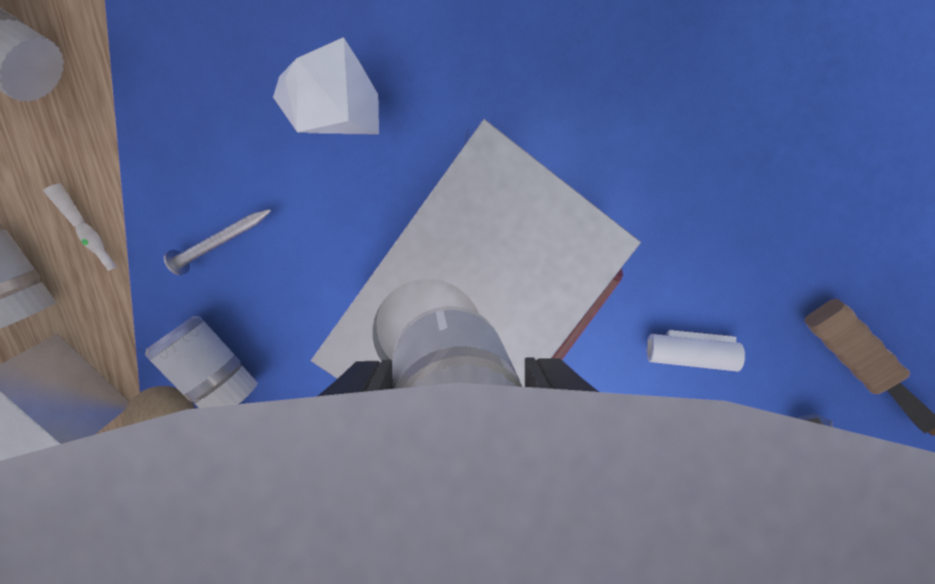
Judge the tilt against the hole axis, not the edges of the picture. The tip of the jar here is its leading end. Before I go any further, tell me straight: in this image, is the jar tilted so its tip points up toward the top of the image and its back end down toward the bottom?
Yes
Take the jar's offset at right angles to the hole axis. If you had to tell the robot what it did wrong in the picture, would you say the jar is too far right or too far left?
I'd say it's too far right.
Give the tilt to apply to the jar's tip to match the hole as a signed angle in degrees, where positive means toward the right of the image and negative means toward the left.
+4°
